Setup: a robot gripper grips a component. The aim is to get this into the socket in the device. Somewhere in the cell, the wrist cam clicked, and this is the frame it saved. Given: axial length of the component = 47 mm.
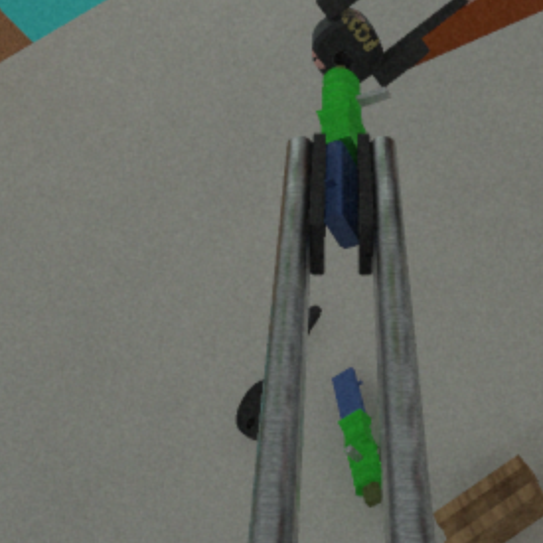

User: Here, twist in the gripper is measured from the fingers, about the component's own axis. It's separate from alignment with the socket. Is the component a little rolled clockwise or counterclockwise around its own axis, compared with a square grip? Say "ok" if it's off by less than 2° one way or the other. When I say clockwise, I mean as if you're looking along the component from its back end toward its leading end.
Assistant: counterclockwise
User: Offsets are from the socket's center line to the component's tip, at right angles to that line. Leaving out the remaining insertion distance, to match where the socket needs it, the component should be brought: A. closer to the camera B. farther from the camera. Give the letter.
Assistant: B
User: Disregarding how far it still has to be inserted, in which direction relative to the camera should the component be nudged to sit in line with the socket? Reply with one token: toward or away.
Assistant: away
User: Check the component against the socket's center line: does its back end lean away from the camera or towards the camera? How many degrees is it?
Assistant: 20° away
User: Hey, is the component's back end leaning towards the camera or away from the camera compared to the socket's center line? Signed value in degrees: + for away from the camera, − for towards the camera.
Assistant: 20
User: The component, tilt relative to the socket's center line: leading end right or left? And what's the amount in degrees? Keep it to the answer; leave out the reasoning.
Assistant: 6° right
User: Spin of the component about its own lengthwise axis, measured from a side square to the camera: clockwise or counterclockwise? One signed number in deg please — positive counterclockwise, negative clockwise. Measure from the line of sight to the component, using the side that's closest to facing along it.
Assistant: 23
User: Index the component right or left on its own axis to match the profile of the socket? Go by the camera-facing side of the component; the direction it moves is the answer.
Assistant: left
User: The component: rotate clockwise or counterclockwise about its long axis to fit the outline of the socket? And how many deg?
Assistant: 14° counterclockwise
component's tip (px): (341, 73)
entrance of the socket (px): (343, 62)
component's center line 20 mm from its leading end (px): (341, 129)
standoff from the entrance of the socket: 14.3 mm
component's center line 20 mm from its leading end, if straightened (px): (346, 100)
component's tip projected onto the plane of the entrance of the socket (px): (339, 57)
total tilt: 20°
